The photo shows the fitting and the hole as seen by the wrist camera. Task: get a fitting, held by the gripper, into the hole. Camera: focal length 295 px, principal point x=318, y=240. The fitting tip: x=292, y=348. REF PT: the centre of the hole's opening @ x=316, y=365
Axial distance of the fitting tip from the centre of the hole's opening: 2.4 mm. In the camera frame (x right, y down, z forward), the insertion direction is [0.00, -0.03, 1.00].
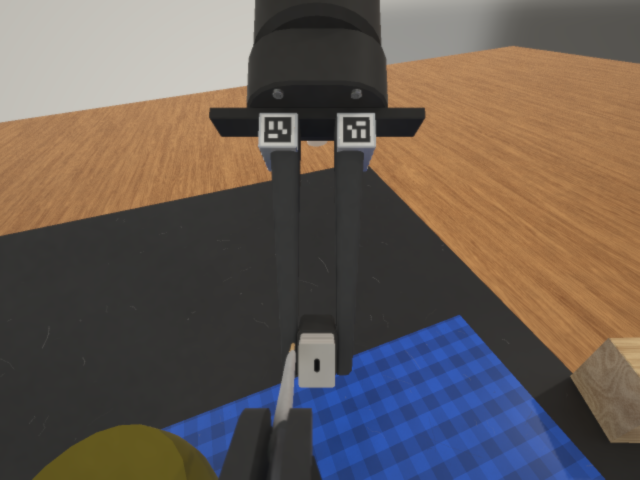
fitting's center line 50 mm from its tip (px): x=279, y=444
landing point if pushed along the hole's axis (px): x=292, y=346
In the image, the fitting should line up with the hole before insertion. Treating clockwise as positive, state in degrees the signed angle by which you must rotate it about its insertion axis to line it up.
-16°
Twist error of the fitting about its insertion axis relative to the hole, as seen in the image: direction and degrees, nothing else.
clockwise 16°
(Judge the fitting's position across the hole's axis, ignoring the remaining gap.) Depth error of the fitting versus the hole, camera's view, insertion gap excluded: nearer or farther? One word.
nearer
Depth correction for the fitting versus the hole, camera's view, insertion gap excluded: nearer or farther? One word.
farther
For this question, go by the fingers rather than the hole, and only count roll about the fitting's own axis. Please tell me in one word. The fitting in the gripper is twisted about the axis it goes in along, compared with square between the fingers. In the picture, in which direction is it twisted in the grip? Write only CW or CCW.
CW
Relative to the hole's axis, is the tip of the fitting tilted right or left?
left
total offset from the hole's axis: 12 mm
